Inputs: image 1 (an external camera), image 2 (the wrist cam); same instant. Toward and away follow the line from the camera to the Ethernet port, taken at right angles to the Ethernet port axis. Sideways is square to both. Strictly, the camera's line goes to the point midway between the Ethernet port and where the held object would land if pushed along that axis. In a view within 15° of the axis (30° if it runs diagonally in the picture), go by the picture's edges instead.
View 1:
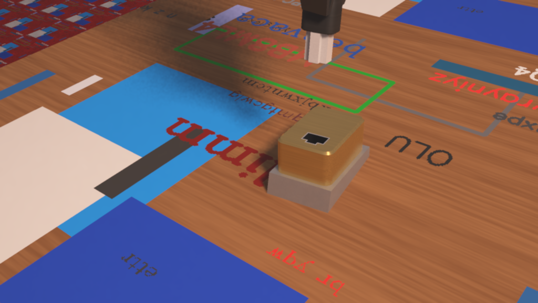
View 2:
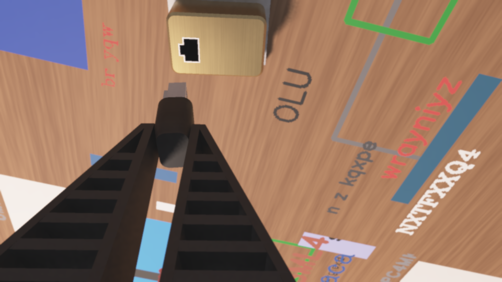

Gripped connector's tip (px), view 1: (317, 60)
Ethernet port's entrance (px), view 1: (315, 138)
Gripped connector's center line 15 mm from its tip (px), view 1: (320, 30)
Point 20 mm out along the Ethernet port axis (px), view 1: (316, 103)
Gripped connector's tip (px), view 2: (179, 94)
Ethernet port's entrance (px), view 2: (191, 50)
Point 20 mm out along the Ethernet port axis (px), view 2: (185, 69)
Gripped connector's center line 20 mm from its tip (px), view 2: (176, 124)
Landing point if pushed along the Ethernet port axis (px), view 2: (192, 49)
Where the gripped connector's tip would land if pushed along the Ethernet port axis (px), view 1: (315, 137)
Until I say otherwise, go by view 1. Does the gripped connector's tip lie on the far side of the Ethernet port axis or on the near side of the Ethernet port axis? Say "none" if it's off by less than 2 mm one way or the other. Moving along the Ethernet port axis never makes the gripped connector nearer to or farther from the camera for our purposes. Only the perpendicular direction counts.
none
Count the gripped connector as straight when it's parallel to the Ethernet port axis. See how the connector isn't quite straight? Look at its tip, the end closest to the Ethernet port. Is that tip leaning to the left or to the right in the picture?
Left
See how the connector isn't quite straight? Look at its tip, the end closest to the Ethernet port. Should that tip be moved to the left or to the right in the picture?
Right
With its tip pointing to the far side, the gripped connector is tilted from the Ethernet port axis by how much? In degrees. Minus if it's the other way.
-5
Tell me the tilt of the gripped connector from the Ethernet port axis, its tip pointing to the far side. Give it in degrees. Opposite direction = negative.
-5
